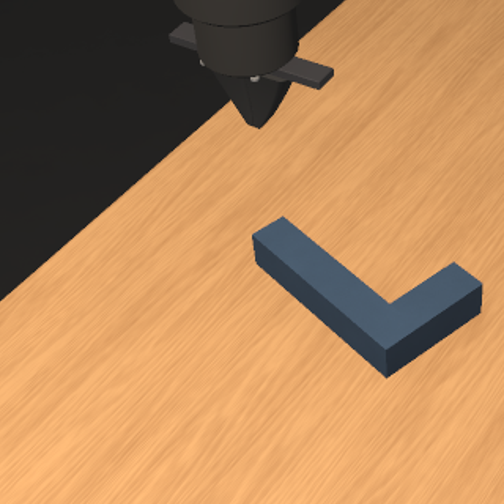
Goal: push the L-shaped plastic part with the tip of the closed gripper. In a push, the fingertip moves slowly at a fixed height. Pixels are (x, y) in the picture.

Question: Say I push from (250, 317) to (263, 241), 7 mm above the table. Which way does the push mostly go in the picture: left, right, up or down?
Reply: up

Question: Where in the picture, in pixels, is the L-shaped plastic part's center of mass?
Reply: (362, 297)

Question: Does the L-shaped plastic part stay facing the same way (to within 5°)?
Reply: No.
